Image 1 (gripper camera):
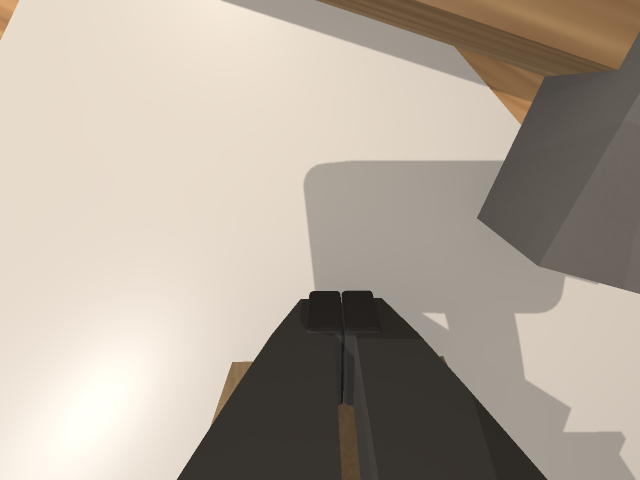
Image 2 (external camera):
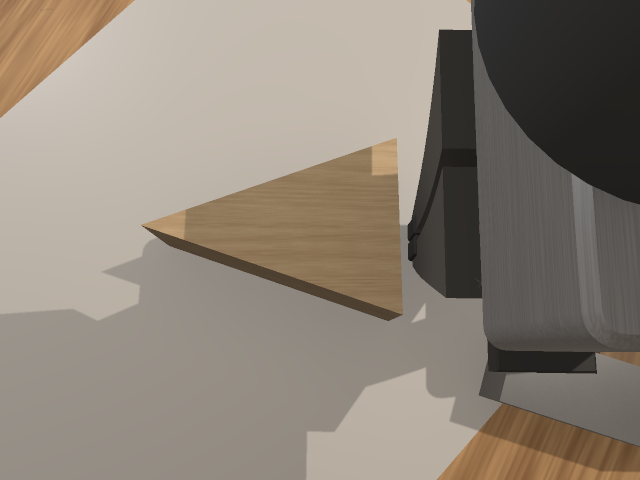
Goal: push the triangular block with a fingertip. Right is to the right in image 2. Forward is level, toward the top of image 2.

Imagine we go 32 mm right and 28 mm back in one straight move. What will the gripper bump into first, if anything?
The hammer
